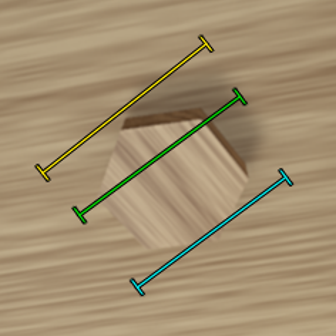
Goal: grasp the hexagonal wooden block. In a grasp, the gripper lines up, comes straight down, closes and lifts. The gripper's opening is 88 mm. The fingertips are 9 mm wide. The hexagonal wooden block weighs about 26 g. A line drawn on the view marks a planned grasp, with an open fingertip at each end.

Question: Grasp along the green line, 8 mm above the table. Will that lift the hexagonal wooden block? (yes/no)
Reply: yes
